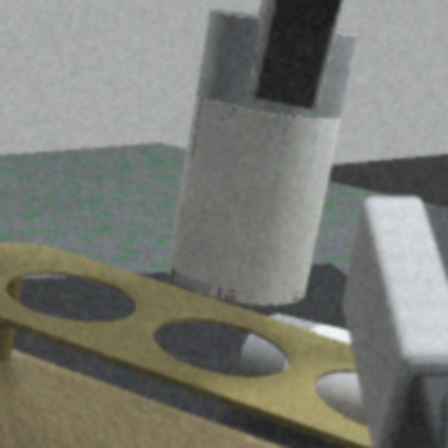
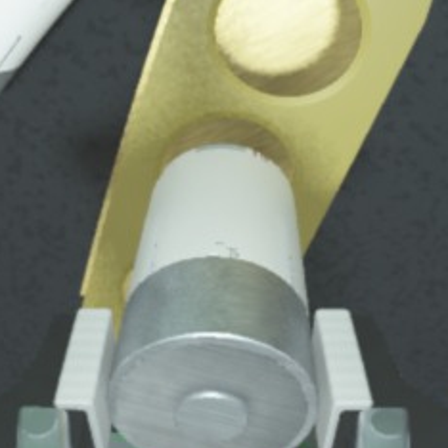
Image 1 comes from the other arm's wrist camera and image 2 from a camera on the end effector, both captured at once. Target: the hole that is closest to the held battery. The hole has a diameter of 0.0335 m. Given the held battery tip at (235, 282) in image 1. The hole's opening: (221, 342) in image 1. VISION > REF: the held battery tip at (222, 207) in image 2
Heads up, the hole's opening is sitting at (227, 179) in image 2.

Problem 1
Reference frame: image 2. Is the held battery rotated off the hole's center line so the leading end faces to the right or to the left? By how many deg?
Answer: right, 2.7 deg

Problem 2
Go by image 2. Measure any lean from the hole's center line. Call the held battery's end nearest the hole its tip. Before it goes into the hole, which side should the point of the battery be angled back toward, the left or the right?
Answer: It should be angled back toward the left.

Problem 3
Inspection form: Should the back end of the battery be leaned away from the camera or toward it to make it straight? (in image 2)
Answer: The back end should be leaned 1.9° toward the camera.

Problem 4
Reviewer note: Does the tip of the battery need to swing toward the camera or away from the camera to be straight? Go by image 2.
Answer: The tip needs to swing 1.9° away from the camera.
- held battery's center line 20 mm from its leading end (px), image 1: (250, 200)
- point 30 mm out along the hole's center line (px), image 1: (248, 224)
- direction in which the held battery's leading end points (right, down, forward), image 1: [-0.16, 0.95, 0.28]
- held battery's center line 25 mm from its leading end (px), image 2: (219, 272)
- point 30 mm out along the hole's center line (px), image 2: (231, 241)
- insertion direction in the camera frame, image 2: [-0.04, -0.68, 0.73]
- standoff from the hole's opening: 15.1 mm
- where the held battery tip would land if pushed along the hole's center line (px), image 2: (221, 179)
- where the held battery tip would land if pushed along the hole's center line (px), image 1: (222, 340)
